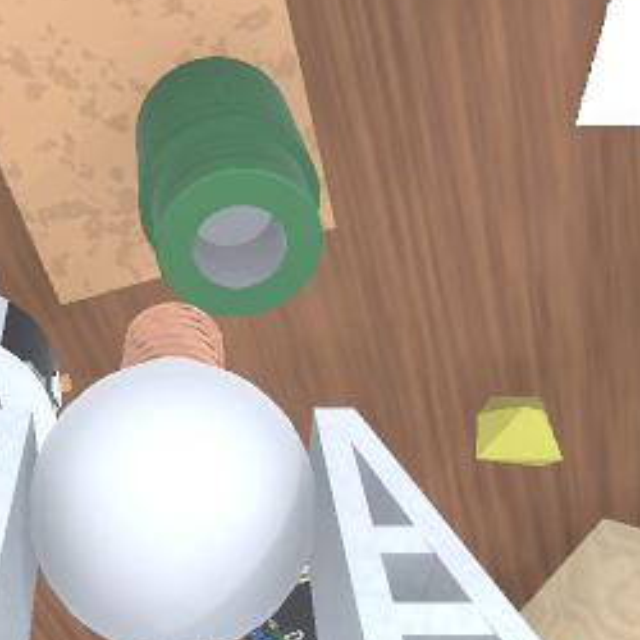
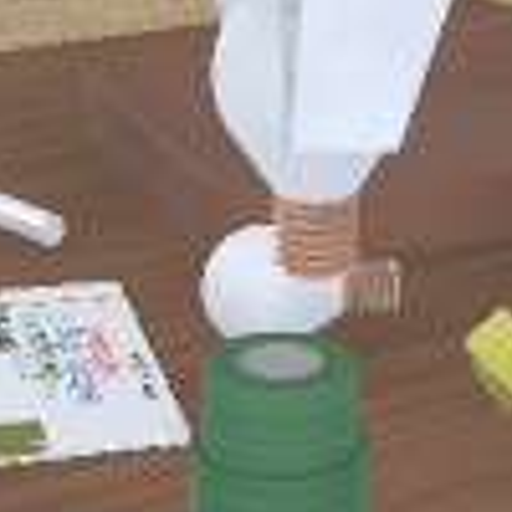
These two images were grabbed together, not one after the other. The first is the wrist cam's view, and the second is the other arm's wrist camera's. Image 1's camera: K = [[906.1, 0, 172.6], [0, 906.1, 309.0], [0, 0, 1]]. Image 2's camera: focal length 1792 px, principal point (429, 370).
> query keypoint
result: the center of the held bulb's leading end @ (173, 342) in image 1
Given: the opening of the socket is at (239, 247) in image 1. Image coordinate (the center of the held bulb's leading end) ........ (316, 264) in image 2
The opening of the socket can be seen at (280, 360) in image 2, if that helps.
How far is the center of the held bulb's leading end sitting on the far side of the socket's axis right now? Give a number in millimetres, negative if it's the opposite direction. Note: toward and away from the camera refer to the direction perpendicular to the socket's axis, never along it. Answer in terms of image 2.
-9
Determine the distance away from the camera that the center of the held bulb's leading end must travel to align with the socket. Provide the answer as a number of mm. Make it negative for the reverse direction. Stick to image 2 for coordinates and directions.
9
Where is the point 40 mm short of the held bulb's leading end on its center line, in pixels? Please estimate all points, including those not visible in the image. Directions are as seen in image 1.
(172, 608)
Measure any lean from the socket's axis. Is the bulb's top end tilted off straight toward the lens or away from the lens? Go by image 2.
Toward the lens, 3 degrees.
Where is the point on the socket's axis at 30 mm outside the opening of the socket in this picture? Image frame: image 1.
(270, 382)
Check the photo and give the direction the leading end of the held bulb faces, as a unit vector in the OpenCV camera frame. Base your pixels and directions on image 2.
[-0.02, 0.89, 0.46]
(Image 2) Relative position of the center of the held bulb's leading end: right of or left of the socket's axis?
Right
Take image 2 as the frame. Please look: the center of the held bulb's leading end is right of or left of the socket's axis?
Right
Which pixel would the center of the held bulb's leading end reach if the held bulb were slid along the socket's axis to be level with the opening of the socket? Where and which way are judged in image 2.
(314, 385)
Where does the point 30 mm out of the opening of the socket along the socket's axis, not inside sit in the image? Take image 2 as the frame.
(280, 165)
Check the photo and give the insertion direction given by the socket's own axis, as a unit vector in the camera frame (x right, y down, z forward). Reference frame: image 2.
[-0.04, 0.91, 0.41]
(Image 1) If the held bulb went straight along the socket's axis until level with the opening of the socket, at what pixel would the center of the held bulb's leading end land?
(166, 264)
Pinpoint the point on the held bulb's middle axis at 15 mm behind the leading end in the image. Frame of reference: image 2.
(315, 163)
